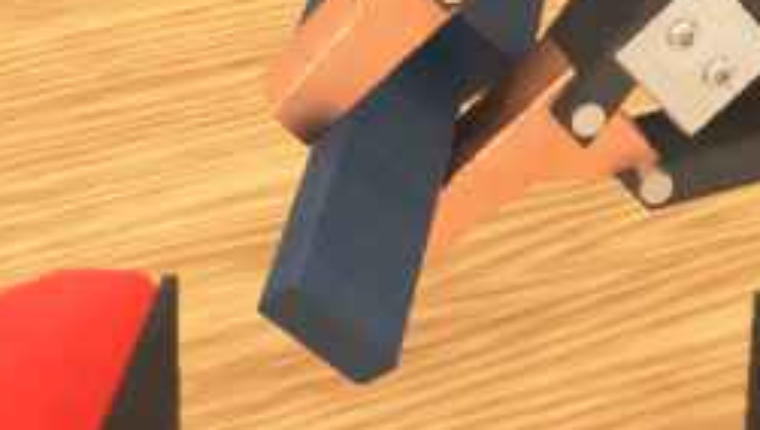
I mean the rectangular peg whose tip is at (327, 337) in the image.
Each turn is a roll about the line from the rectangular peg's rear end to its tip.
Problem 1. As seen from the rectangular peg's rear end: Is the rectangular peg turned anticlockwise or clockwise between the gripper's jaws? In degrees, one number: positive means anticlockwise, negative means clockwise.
-6
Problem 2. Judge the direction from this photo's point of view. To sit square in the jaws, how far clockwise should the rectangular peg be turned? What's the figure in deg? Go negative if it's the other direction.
6
